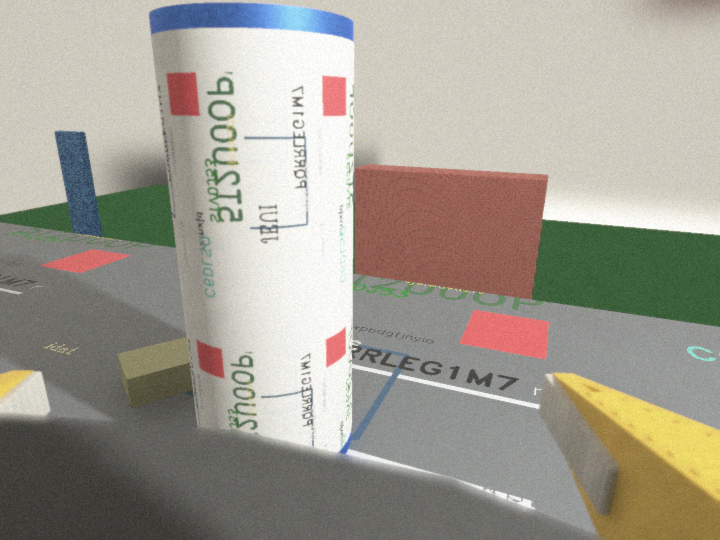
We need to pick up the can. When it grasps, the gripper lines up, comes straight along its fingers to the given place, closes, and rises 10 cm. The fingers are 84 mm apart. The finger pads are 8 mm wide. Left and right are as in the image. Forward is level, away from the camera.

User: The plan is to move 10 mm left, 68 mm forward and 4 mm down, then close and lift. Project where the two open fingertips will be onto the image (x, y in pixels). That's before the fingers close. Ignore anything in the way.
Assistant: (155, 277) and (429, 279)

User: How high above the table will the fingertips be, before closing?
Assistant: 63 mm

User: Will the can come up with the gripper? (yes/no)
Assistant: yes

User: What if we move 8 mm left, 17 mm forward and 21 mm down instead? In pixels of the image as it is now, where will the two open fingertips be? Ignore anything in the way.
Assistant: (75, 429) and (463, 430)

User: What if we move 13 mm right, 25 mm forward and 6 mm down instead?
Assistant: (179, 350) and (553, 352)

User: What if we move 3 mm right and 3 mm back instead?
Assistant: (56, 399) and (564, 401)
